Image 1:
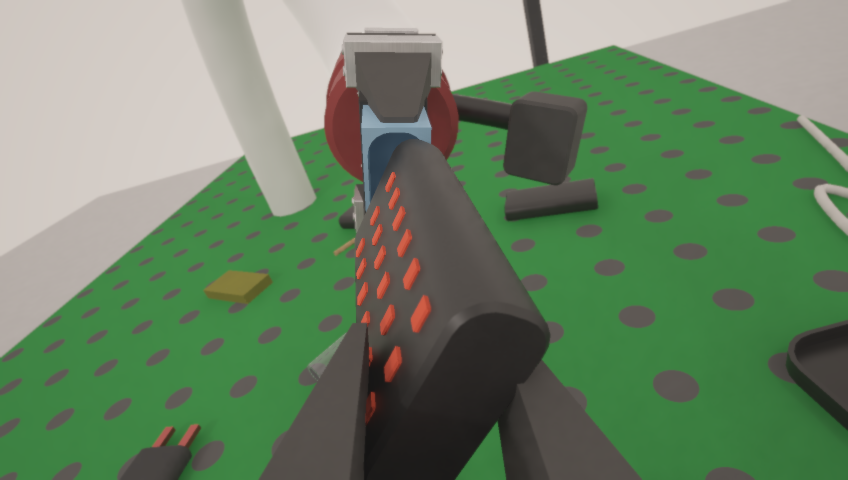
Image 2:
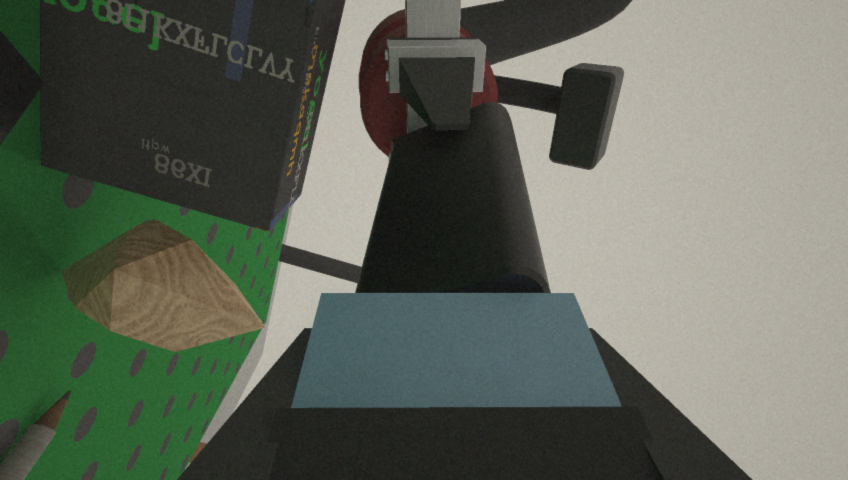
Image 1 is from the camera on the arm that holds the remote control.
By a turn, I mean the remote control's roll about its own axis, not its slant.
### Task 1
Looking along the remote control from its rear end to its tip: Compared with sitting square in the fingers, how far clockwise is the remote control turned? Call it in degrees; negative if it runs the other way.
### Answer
+24
